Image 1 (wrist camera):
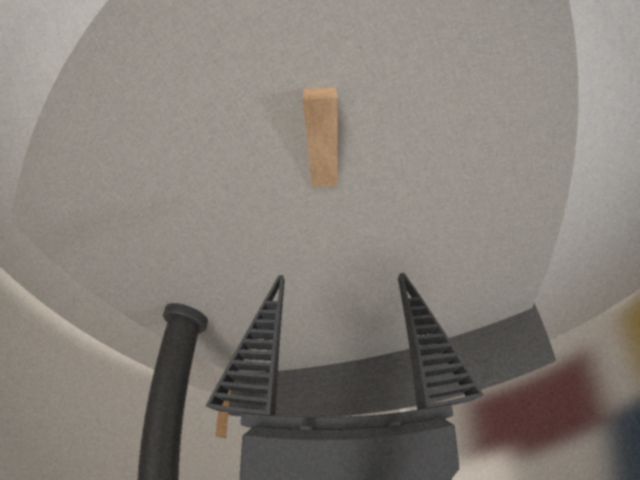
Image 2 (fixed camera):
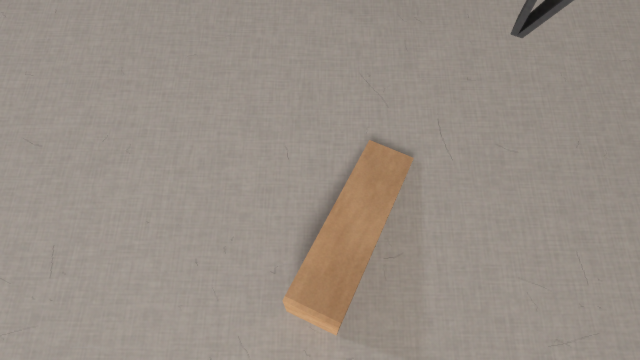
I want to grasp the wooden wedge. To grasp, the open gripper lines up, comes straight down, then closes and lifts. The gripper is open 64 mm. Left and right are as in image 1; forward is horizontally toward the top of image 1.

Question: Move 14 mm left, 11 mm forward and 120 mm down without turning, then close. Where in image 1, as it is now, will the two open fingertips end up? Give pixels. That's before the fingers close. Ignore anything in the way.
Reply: (281, 156) and (355, 154)

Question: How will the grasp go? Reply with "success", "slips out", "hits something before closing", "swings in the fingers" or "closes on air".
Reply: success
